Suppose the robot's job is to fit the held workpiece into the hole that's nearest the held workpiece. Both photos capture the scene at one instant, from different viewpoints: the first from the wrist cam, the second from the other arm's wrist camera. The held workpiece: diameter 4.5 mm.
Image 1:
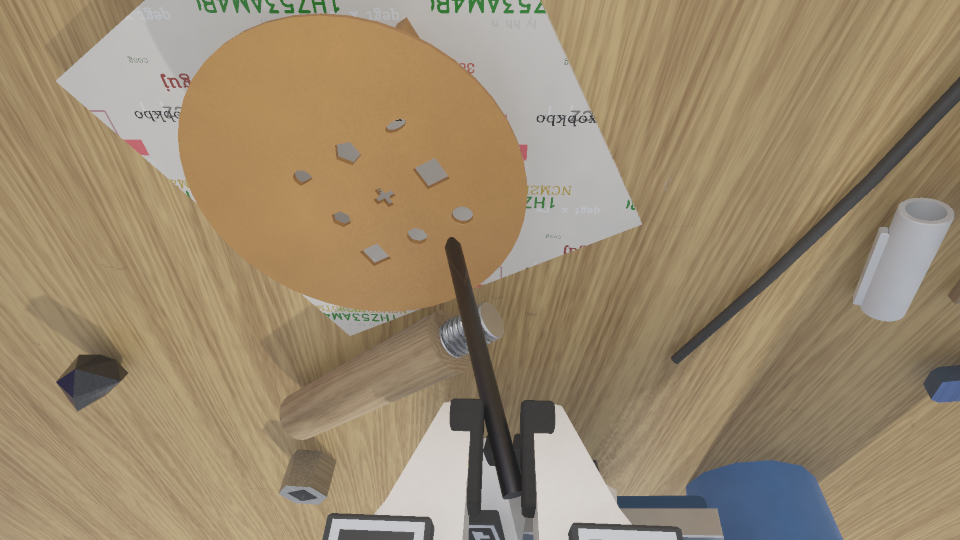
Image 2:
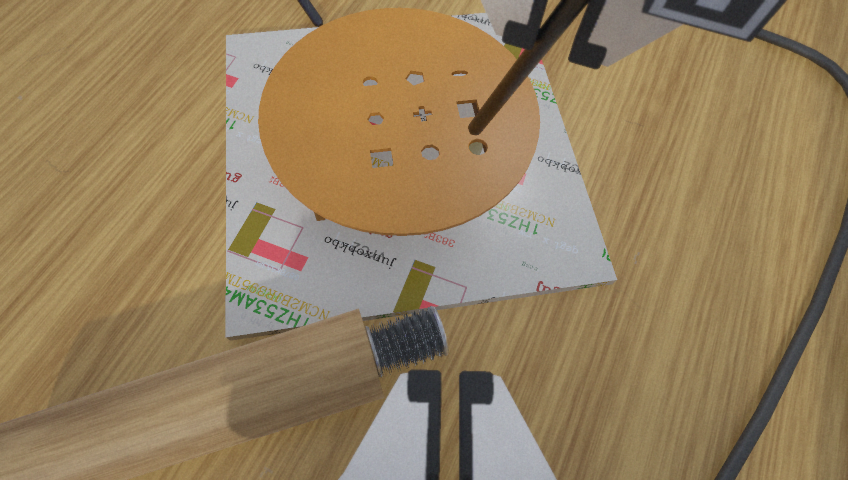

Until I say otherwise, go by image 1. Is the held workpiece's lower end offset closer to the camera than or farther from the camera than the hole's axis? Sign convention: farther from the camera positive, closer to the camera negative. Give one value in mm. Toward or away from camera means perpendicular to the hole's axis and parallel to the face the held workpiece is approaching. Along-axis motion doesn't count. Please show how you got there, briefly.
Image 1: tip at (451, 239), hole at (462, 215)
Image 2: tip at (472, 131), hole at (478, 146)
Let g be the gap along the axis, d the offset away from image 1's camera, and s the offset to the right in image 1
s ≈ -2.3 mm
In image 1 it looks 6.8 mm out along the axis: 0.61 g + 0.79 d + 0.01 s = 6.8
In image 2 it looks 4.0 mm out along the axis: 0.59 g - 0.78 d - 0.21 s = 4.0
Solving: g = 8.6 mm, d = 2.0 mm
Answer: +2.0

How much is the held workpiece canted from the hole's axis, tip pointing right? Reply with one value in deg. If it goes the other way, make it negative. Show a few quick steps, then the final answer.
Tip at (451, 239)
50 mm back along its center line: (492, 409)
If it were straight, that would be at (430, 398)
The difference has a component of 65.1 px right
At about 4.81 px/mm, that's 65.1 / 4.81 = 13.5 mm
Its rear end leans asin(13.5 / 50) = 16° that way, so its tip points left
Answer: -16

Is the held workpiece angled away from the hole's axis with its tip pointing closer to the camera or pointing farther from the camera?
Closer

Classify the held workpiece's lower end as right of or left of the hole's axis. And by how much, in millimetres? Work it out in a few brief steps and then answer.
Tip at (451, 239), hole at (462, 215)
Gap along the axis ≈ 8.6 mm
Pushed straight in, it lands at (453, 220)
Its miss has a component of 8.2 px left
Scale that way ≈ 3.5 px/mm
Offset = 8.2 / 3.5 = 2.3 mm
Answer: 2.3 mm left
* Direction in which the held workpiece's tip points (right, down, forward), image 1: [-0.21, -0.77, 0.61]
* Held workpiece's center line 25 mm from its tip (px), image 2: (502, 93)
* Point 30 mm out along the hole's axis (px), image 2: (492, 82)
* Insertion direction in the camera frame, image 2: [-0.04, 0.42, 0.91]
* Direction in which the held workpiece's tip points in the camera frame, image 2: [-0.22, 0.20, 0.95]
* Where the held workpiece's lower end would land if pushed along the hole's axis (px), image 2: (469, 148)

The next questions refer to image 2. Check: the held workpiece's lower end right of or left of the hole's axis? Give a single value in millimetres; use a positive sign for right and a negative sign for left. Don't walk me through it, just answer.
-2.8

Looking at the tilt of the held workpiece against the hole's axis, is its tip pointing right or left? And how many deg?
13° left
